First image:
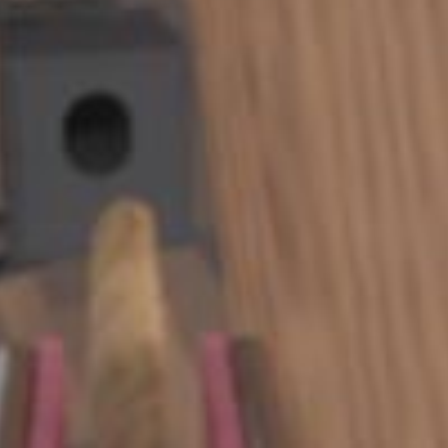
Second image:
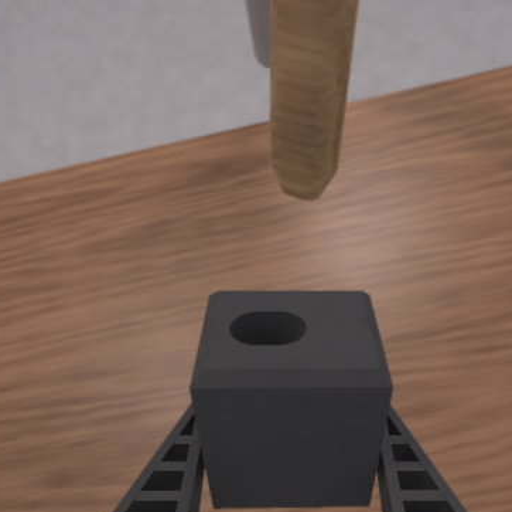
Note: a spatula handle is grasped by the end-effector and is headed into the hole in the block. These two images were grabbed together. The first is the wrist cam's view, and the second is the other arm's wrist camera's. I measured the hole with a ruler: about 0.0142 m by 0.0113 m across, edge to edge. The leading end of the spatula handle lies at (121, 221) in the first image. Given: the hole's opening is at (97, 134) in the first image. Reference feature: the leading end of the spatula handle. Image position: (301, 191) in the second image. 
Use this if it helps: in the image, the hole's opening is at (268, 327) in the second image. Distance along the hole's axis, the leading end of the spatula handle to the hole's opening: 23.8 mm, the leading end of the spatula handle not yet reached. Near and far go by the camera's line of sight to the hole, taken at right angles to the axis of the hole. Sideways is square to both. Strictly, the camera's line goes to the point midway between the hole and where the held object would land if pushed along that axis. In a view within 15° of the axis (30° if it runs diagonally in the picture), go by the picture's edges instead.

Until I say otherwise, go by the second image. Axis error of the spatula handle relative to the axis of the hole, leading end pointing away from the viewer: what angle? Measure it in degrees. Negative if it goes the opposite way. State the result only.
8
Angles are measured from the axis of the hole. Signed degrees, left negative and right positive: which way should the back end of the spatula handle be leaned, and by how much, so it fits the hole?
-3°
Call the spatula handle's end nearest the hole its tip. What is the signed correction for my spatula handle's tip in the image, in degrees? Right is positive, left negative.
3°
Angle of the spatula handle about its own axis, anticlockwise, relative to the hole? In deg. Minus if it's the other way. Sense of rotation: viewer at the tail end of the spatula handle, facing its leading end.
-28
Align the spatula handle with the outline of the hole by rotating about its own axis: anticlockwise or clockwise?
anticlockwise
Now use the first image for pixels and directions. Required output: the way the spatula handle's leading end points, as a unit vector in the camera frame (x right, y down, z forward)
[-0.02, -0.27, 0.96]
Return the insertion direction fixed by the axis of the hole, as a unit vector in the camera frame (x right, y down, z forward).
[-0.16, -0.22, 0.96]
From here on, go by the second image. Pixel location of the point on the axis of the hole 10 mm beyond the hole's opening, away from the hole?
(266, 277)
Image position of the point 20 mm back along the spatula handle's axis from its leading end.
(313, 20)
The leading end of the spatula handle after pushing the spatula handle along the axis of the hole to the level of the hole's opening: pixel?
(299, 327)
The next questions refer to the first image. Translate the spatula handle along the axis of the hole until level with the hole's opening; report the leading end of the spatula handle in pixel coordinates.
(99, 169)
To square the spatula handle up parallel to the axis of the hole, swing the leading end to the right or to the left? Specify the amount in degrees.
left, 8 degrees
